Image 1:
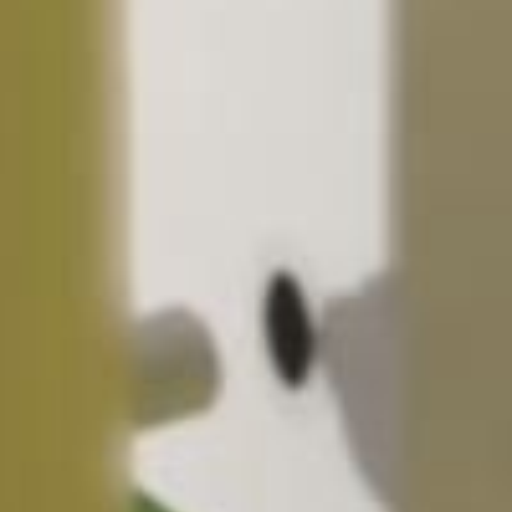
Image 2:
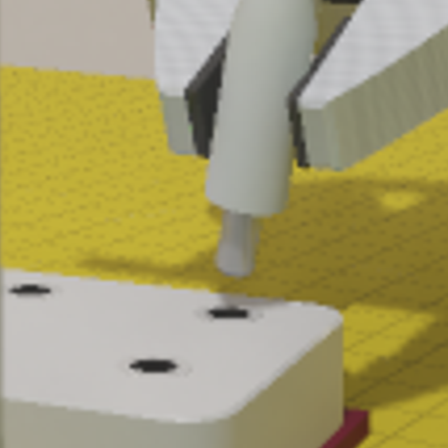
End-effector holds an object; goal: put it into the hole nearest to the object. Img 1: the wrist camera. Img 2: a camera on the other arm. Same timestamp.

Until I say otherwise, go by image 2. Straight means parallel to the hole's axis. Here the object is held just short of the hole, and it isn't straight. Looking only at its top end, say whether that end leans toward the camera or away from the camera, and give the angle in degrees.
Toward the camera, 9.5°
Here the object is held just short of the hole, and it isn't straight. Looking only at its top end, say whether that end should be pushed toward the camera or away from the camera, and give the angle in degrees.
Away from the camera, 9.5°
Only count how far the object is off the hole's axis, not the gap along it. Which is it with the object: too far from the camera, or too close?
Too far from the camera, 2 mm.
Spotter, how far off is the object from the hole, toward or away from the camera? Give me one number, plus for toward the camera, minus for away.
-2 mm
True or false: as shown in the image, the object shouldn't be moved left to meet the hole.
False
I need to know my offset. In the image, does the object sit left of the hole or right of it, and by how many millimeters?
Right of it, 1 mm
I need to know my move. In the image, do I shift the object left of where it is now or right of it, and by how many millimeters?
Left of it, 1 mm
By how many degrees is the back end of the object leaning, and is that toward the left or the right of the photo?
8.5°, toward the right.
